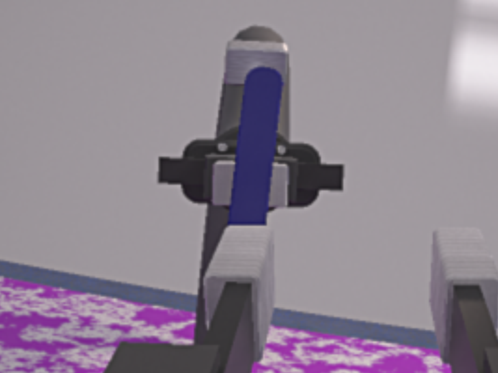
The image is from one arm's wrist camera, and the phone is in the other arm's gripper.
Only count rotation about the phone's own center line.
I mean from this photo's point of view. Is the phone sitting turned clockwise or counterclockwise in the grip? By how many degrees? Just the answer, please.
clockwise, 4°
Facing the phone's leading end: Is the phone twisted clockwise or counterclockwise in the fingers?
clockwise
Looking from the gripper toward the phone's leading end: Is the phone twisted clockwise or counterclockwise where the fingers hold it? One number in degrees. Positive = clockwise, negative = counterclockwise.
-4
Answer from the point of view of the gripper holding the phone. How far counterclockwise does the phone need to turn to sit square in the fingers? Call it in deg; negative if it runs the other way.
-4
